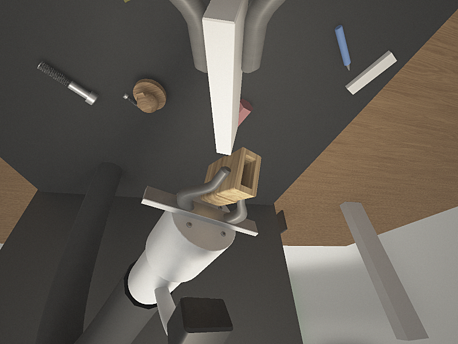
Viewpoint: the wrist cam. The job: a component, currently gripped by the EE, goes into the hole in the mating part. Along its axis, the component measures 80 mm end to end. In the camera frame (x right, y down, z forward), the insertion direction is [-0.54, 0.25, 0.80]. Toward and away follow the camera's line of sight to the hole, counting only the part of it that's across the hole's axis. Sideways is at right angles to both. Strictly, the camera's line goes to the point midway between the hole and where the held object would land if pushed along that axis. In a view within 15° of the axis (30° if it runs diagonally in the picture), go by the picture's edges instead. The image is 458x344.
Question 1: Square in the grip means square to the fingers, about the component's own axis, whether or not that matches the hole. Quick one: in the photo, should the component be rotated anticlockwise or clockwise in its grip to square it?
It should be rotated anticlockwise in its grip.
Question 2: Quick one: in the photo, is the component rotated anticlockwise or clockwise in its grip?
It's rotated clockwise in its grip.
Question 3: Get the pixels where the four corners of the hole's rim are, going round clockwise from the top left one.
(245, 154), (256, 159), (251, 189), (240, 184)
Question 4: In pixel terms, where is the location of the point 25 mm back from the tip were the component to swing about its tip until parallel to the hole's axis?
(249, 123)
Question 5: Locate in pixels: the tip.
(227, 139)
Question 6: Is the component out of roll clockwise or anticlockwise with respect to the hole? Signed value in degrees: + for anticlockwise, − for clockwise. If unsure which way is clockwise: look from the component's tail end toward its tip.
-2
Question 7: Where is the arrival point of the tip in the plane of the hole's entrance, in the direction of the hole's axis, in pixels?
(224, 141)
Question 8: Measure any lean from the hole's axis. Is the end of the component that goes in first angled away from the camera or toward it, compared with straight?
away
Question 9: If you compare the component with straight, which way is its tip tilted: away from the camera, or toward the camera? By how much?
Away from the camera, 24 degrees
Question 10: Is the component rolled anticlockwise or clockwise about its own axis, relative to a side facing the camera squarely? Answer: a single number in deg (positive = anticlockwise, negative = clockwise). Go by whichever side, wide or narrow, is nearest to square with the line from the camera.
-13
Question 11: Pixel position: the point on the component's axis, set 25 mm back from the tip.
(227, 115)
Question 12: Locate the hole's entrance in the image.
(248, 171)
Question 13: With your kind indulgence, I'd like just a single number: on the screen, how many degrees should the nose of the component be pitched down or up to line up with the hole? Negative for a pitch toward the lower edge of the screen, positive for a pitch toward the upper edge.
+23°
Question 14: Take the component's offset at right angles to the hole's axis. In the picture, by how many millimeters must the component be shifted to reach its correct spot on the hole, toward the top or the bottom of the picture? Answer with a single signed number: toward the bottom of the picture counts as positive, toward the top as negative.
+28.1 mm
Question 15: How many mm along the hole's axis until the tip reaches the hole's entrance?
4.1 mm
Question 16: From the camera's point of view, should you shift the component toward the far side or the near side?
The far side
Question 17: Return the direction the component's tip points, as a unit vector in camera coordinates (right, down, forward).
[-0.01, 0.39, 0.92]
